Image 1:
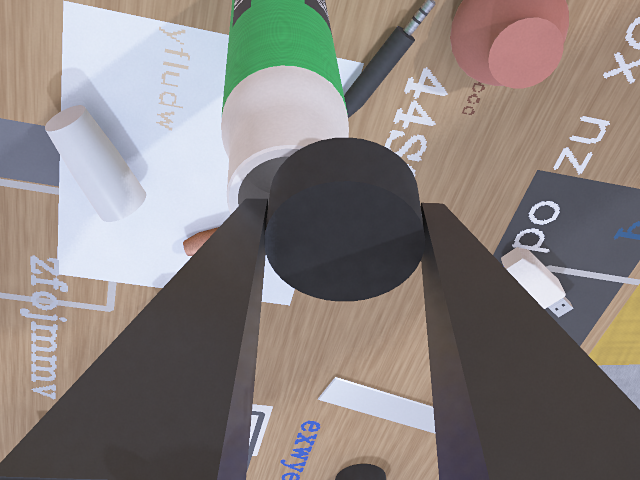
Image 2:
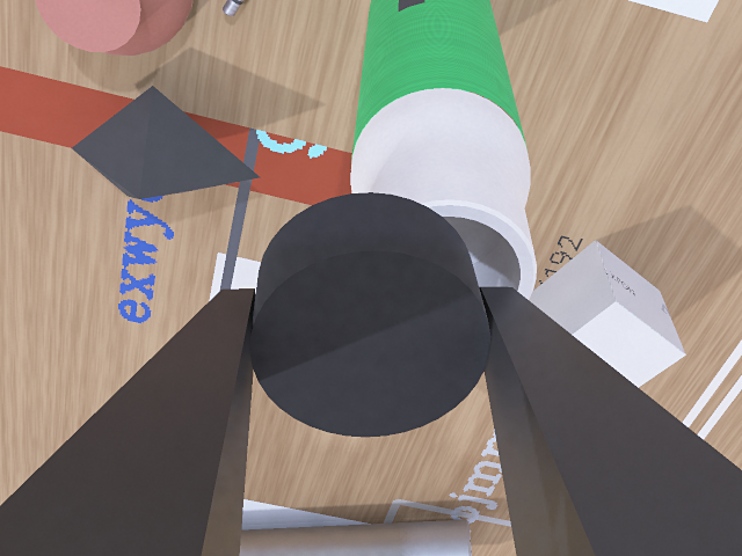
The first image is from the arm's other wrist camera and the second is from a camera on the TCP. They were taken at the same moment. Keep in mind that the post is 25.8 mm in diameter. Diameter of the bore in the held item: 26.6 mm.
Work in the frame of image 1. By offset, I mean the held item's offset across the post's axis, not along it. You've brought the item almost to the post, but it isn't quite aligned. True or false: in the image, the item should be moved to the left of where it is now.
True
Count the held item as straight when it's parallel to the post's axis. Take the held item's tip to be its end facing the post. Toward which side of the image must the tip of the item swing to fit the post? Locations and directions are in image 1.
Left
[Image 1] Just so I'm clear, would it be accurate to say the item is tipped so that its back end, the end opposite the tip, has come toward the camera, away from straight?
No
